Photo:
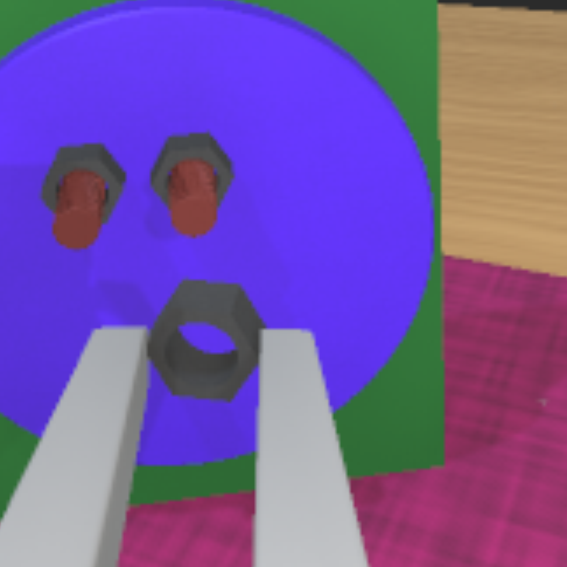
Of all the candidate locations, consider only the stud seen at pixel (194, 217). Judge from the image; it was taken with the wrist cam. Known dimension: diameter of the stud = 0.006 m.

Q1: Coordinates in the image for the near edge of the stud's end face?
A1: (192, 196)
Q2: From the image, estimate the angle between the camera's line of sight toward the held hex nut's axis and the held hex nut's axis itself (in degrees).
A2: 37 deg
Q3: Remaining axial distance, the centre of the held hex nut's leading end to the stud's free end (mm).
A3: 29.4 mm
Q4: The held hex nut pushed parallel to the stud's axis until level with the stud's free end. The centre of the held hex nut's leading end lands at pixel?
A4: (203, 179)
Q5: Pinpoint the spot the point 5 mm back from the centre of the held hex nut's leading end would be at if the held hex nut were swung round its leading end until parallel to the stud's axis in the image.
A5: (214, 354)
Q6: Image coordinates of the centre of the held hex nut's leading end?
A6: (212, 322)
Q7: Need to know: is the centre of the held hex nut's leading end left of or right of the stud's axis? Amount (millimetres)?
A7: Right, 1.4 mm
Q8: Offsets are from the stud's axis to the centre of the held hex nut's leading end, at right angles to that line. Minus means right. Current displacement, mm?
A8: -1.4 mm
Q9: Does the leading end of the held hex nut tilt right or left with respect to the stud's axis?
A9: Right
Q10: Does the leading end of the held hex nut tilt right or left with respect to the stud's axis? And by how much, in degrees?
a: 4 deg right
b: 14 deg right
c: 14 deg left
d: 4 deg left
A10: b
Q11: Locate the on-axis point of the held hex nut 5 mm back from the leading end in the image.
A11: (201, 354)
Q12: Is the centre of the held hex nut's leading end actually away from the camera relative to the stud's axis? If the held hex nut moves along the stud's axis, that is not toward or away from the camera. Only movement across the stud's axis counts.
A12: No
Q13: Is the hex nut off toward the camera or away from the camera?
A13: toward the camera
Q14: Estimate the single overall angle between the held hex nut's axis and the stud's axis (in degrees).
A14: 14 deg
